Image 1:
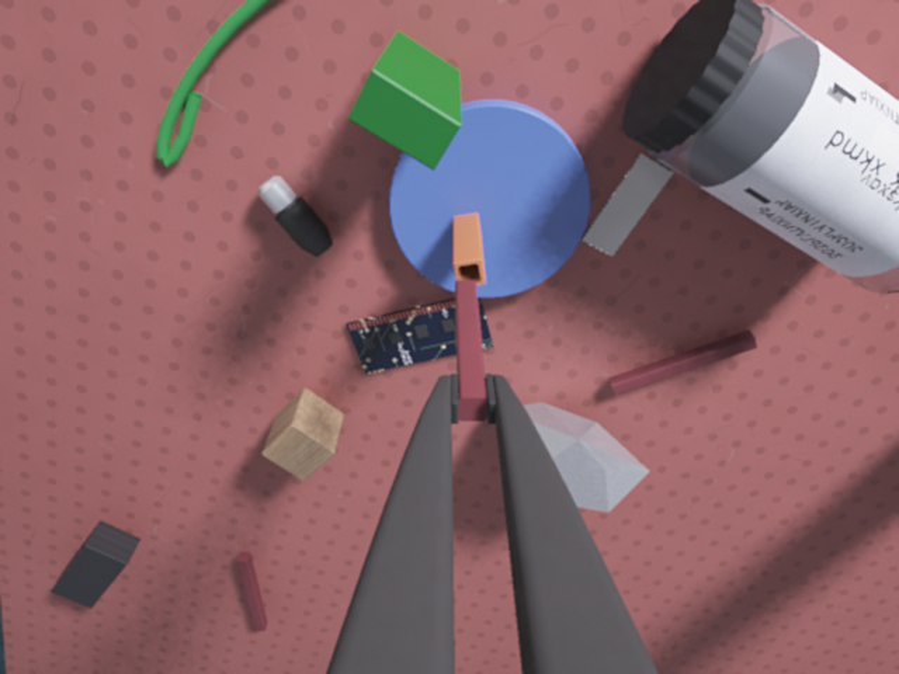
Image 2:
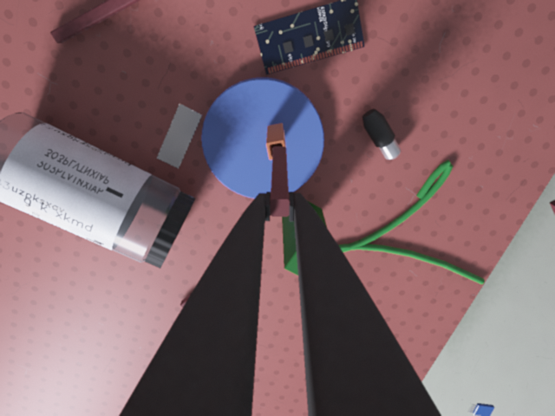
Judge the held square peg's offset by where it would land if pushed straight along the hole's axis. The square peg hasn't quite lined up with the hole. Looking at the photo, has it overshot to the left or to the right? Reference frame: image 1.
It has overshot to the left.

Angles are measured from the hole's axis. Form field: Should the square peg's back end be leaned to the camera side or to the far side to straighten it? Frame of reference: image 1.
The back end should be leaned 1.7° to the far side.

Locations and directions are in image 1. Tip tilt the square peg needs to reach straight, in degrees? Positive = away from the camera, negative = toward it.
-1.7°

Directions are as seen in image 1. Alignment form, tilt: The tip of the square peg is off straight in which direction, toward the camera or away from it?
The tip is off straight by 1.7° away from the camera.

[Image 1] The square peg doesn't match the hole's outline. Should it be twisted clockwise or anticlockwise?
anticlockwise

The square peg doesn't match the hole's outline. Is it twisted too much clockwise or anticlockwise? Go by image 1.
clockwise

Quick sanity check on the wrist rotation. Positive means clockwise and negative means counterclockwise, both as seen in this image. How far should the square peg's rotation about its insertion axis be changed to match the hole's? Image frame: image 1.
-10.1°

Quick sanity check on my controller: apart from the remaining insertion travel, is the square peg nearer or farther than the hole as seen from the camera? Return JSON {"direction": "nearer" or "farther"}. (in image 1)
{"direction": "farther"}

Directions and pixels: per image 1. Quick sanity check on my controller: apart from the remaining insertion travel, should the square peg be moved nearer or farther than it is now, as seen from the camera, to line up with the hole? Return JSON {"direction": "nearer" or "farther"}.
{"direction": "nearer"}
